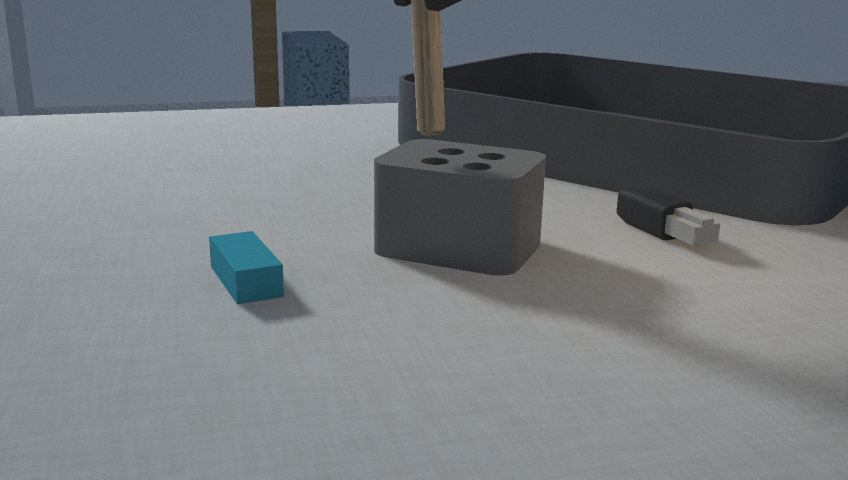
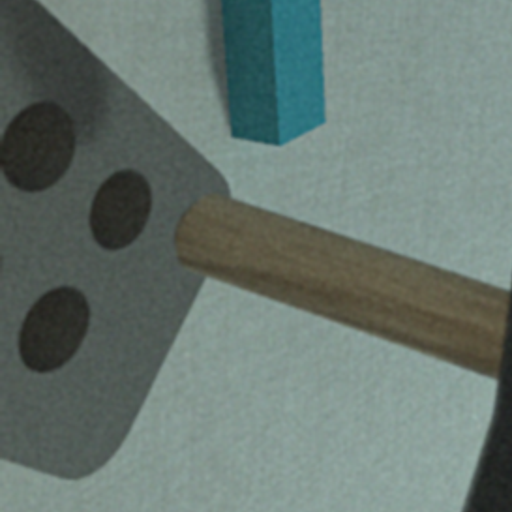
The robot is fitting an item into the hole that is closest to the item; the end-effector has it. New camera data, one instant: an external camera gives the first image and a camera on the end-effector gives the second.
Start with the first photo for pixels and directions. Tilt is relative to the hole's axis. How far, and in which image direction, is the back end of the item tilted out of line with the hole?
4° to the left
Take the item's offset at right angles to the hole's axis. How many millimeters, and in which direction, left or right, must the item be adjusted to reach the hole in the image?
1.4 mm, right
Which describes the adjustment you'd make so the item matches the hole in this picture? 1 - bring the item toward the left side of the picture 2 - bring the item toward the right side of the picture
2
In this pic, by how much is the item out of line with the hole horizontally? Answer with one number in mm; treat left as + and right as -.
+1.4 mm
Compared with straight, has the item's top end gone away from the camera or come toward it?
Away
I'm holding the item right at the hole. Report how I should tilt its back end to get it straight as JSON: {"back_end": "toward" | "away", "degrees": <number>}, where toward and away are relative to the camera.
{"back_end": "toward", "degrees": 6}
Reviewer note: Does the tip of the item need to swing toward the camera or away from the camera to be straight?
The tip needs to swing 6° away from the camera.
